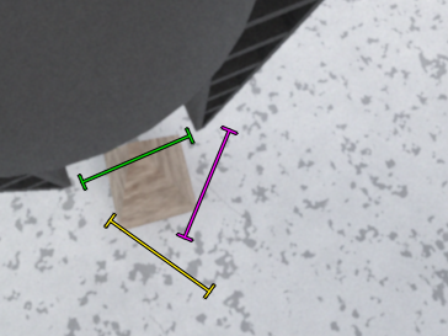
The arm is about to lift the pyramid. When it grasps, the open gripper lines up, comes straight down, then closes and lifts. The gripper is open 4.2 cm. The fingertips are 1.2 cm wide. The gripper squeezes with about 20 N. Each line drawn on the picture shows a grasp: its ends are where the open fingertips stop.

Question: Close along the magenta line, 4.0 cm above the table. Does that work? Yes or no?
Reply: No
